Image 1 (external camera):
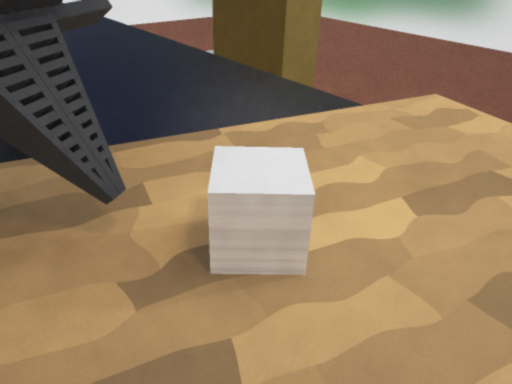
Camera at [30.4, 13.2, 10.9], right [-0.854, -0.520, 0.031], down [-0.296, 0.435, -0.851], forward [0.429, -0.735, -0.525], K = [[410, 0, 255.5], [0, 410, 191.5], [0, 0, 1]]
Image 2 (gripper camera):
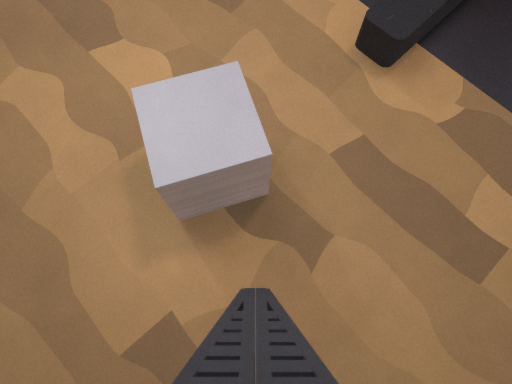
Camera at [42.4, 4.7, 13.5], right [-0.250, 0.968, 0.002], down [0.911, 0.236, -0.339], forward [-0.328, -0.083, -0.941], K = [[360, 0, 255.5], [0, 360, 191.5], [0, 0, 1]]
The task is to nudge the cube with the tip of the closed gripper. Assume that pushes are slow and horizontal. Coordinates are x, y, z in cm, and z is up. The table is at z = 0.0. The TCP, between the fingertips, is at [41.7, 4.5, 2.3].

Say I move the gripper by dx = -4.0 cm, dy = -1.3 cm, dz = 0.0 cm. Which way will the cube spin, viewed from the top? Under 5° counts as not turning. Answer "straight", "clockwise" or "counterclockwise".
counterclockwise

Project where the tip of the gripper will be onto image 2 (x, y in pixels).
[246, 166]

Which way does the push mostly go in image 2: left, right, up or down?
up
